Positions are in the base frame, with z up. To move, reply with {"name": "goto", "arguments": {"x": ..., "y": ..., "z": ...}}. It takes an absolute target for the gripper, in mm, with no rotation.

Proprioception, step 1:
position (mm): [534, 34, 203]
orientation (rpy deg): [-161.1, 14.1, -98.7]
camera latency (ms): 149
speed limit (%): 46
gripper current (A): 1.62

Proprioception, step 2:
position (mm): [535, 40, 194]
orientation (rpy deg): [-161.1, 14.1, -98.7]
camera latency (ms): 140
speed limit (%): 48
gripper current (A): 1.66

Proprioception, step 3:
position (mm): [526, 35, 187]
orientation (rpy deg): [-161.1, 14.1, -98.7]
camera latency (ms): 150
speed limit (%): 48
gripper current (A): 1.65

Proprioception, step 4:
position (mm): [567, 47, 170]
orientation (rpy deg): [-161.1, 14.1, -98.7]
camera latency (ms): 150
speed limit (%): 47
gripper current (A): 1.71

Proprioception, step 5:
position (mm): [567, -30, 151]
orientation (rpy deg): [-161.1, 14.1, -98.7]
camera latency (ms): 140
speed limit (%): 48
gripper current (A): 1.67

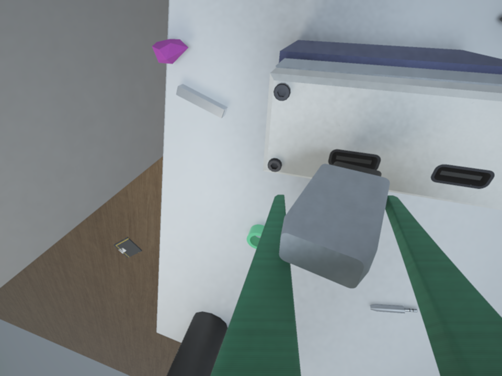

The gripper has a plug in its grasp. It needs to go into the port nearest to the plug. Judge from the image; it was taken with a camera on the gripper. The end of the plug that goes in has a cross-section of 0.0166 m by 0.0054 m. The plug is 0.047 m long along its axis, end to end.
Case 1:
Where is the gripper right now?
[567, -30, 151]
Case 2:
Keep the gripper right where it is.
{"name": "goto", "arguments": {"x": 567, "y": -30, "z": 151}}
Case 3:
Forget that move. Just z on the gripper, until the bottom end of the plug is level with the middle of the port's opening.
{"name": "goto", "arguments": {"x": 567, "y": -30, "z": 142}}
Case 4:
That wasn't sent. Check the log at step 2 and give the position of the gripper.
[535, 40, 194]
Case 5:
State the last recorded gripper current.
1.67 A
